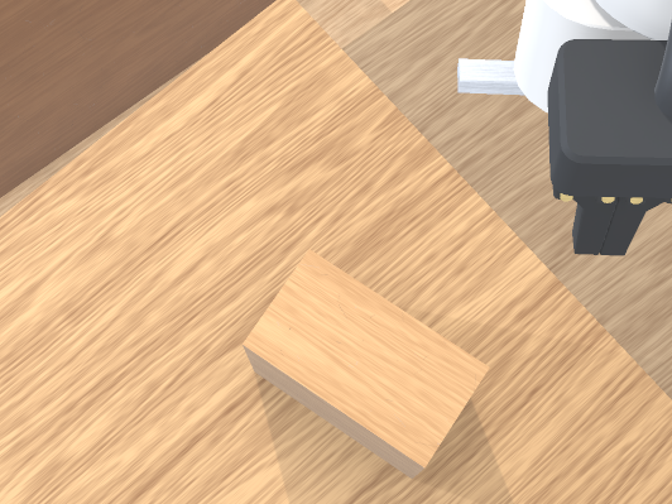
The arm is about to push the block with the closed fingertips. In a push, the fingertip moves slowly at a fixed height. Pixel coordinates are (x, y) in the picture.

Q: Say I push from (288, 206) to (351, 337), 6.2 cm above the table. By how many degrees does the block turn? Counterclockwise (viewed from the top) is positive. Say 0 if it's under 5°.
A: 0
